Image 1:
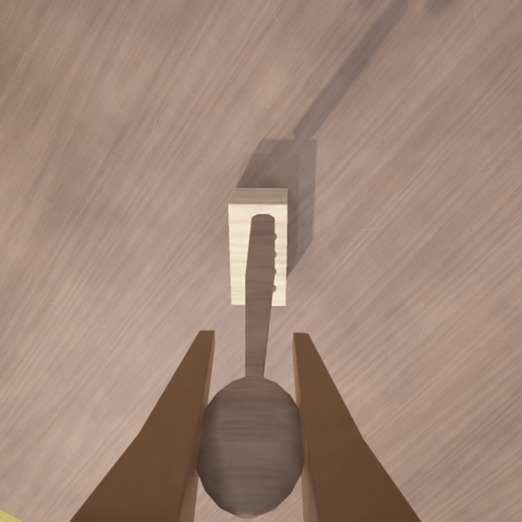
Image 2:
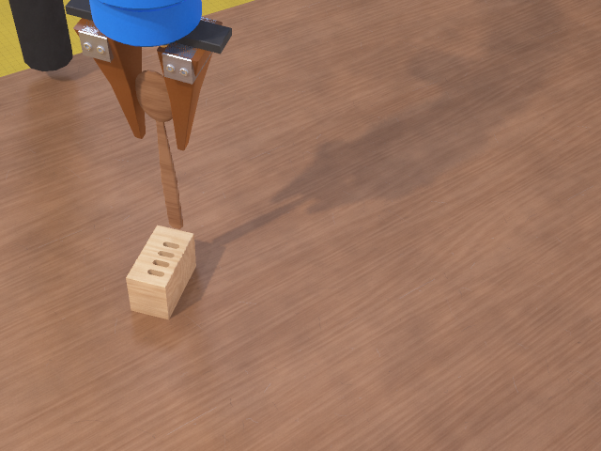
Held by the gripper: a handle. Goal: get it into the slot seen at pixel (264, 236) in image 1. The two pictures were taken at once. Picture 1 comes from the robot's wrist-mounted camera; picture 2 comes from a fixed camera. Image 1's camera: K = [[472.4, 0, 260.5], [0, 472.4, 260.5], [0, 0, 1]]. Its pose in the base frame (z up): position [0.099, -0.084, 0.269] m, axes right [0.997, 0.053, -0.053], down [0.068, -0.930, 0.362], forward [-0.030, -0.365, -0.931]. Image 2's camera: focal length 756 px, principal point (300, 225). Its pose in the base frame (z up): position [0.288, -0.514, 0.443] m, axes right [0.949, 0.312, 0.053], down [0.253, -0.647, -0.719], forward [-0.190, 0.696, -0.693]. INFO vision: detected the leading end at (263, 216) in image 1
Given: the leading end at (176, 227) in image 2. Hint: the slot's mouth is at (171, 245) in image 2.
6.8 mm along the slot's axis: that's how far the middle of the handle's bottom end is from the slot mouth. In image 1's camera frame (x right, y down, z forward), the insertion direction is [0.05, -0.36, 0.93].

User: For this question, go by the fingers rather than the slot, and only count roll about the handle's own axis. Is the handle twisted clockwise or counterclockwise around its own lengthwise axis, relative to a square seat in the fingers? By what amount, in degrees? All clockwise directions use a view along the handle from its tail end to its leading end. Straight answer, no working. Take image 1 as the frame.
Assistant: 1.3° counterclockwise
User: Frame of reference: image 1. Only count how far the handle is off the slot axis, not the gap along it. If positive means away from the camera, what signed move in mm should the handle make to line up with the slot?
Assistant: +12.7 mm
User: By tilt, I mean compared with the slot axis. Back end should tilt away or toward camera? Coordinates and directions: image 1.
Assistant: toward
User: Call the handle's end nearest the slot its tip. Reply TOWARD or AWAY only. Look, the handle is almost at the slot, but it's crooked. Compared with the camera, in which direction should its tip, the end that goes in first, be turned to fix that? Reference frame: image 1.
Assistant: AWAY
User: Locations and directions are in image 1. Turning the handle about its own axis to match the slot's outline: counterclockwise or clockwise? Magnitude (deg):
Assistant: 0.9° counterclockwise
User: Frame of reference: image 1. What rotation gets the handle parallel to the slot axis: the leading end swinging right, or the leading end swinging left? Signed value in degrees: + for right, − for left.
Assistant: 2.7
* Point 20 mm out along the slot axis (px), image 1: (262, 249)
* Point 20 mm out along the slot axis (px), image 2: (169, 226)
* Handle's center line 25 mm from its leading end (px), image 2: (173, 206)
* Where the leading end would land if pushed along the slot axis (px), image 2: (177, 233)
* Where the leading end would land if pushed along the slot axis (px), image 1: (264, 212)
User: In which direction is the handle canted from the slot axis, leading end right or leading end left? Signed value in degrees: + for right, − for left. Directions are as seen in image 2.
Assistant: 2.5
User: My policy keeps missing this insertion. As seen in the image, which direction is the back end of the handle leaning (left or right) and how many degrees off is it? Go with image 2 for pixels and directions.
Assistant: Left, 2.5 degrees
